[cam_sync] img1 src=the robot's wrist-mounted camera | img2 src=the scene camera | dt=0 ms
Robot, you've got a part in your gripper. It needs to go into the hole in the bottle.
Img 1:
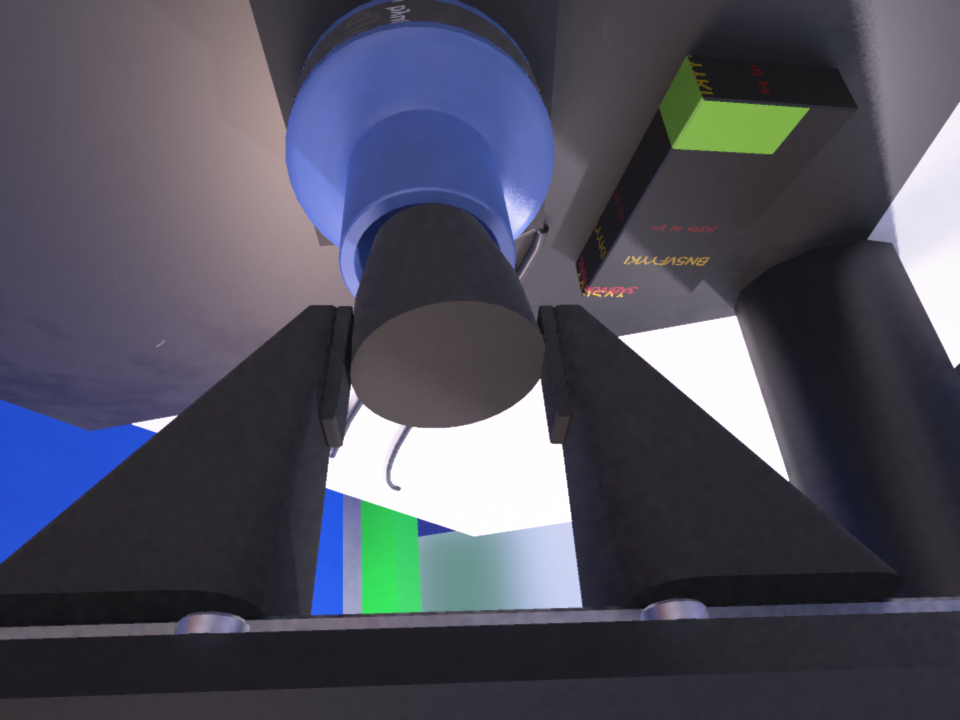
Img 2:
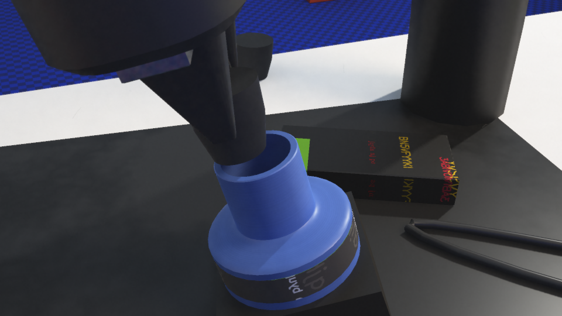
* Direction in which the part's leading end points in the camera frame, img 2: [0.24, 0.84, 0.48]
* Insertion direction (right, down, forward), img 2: [0.26, 0.80, 0.54]
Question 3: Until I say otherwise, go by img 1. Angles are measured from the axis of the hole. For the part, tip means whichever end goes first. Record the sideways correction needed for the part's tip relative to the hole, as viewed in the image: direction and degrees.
Right, 4°
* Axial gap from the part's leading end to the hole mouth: 3.1 mm
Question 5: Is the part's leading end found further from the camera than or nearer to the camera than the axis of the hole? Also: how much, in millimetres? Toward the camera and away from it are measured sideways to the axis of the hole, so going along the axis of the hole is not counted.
Nearer, 5.5 mm
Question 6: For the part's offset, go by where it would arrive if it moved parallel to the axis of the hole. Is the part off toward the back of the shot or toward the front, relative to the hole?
Toward the front
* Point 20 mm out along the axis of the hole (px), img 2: [240, 110]
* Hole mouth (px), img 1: [428, 266]
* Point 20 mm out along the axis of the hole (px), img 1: [433, 341]
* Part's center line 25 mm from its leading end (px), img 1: [448, 356]
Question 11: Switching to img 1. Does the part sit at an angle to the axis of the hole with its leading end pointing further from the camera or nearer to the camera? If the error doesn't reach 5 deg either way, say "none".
none
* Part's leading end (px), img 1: [431, 253]
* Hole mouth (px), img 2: [255, 154]
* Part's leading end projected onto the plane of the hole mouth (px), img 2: [241, 156]
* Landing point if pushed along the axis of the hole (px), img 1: [430, 243]
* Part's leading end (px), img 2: [239, 150]
